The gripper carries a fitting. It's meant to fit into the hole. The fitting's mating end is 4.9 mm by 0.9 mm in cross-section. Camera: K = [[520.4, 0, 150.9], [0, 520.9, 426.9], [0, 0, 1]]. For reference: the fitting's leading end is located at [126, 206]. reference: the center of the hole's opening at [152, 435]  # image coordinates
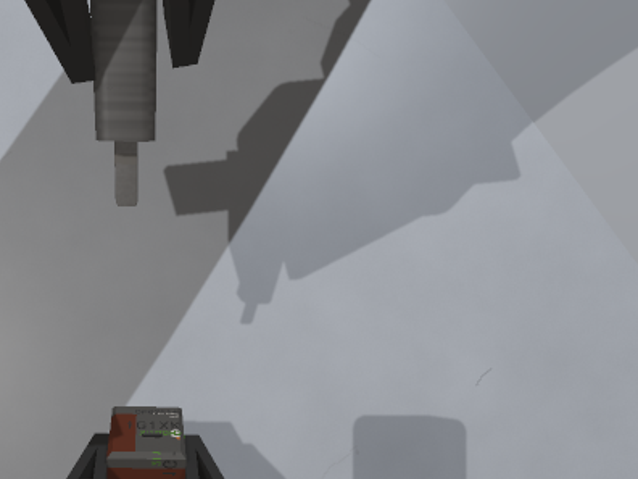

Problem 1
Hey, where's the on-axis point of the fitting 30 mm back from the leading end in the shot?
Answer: [124, 40]
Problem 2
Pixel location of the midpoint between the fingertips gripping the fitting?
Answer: [130, 45]
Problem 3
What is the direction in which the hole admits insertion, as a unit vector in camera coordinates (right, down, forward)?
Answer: [-0.02, 0.81, 0.58]
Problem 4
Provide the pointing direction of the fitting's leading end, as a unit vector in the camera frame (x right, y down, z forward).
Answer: [-0.01, 0.83, 0.55]
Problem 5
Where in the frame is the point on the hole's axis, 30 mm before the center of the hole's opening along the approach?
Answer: [154, 342]
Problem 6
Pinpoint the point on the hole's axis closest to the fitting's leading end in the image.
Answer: [156, 208]
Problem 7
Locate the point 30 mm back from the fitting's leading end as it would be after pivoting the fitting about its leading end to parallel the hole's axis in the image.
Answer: [125, 40]
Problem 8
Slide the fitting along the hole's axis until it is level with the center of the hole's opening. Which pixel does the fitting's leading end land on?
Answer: [129, 432]
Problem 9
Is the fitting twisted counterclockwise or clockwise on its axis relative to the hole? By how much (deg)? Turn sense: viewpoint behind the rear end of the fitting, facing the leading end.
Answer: Unclear from this view: somewhere between 5° clockwise and 30° counterclockwise. I'd look again from closer, or from another side.
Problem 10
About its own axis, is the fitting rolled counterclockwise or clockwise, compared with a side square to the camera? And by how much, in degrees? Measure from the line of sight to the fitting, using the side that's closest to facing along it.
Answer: Hard to tell from this view: probably between 8° clockwise and 27° counterclockwise. A closer look or another angle would help.
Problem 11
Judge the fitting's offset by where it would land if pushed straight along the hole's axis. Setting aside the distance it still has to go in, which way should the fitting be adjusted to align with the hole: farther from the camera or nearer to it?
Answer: Nearer
